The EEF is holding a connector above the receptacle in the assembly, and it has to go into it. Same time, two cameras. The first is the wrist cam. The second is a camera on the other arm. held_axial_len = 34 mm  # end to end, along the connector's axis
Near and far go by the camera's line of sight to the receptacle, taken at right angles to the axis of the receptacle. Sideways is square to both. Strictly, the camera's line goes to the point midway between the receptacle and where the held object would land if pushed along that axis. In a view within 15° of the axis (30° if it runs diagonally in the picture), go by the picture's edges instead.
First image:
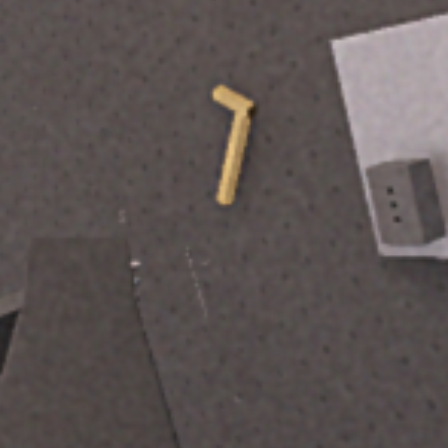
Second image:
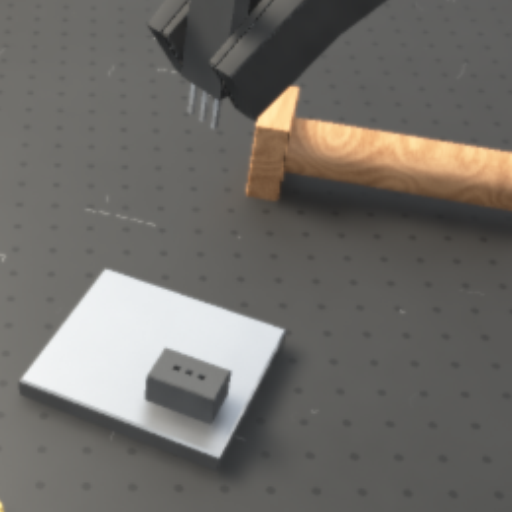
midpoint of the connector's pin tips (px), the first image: (138, 281)
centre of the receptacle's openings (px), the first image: (393, 206)
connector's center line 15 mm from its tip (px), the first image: (74, 306)
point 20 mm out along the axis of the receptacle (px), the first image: (342, 225)
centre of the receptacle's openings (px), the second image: (189, 372)
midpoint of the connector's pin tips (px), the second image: (202, 120)
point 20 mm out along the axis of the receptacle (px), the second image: (196, 316)
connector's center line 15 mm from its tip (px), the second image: (211, 58)
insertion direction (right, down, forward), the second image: [-0.04, 0.74, 0.68]
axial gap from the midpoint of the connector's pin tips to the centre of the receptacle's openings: 78.0 mm
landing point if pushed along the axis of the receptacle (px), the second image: (173, 374)
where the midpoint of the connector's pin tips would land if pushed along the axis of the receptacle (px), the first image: (380, 193)
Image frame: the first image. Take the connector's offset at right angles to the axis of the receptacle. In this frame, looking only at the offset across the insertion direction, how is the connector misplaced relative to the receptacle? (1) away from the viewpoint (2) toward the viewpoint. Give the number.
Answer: 1
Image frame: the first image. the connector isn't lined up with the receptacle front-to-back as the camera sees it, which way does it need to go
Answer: forward, toward the camera
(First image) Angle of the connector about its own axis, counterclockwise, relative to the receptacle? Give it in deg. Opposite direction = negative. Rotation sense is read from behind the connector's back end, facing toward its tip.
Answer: -23.3
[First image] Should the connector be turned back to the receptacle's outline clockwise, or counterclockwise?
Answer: counterclockwise
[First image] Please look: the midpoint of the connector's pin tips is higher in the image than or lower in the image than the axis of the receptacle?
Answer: higher
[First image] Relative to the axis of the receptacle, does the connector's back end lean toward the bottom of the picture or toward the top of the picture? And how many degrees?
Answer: 1.5° down
